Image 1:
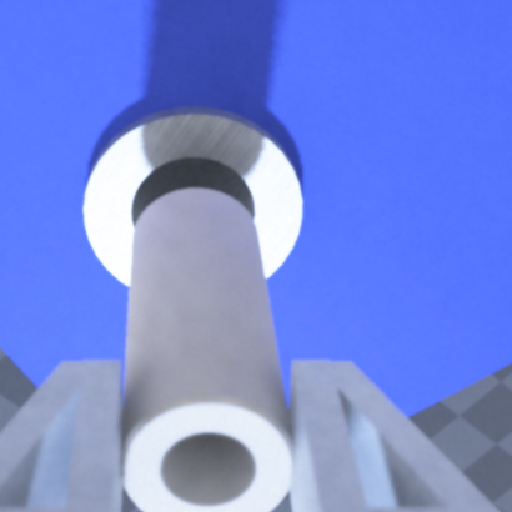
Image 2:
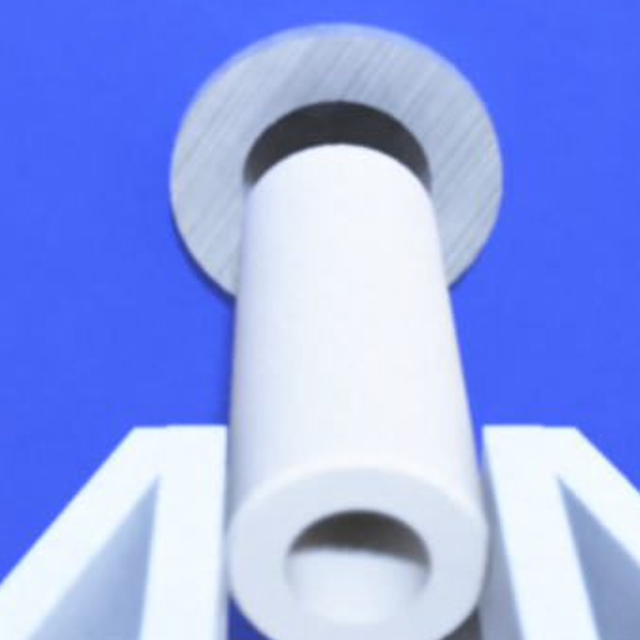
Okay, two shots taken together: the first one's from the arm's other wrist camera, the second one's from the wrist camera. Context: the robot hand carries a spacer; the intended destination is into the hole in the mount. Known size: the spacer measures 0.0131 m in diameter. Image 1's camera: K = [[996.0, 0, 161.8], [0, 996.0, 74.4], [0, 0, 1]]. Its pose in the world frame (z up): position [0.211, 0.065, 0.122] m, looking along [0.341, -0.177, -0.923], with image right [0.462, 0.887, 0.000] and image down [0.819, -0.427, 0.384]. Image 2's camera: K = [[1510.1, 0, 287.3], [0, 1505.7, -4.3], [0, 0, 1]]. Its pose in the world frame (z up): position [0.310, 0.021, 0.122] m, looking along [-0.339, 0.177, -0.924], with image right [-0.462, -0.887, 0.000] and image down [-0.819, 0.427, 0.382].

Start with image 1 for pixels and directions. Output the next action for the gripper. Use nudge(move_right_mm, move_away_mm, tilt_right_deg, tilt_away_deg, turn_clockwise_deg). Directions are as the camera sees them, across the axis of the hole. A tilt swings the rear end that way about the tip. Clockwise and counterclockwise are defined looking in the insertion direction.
nudge(-0.1, 0.0, 0, 0, 0)
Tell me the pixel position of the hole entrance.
(193, 212)
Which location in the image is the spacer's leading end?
(195, 244)
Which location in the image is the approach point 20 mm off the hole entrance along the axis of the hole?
(199, 327)
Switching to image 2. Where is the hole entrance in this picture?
(336, 185)
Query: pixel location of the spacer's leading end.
(337, 231)
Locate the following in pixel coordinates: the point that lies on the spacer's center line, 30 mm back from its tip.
(357, 555)
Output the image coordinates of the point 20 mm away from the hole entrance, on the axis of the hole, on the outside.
(346, 355)
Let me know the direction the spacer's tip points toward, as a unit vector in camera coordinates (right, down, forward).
[0.00, -0.38, 0.92]
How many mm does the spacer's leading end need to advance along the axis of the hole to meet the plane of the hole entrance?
6.2 mm
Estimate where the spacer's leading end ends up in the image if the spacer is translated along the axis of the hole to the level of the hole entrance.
(335, 185)
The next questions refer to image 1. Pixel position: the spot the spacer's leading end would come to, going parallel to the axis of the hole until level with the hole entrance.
(193, 212)
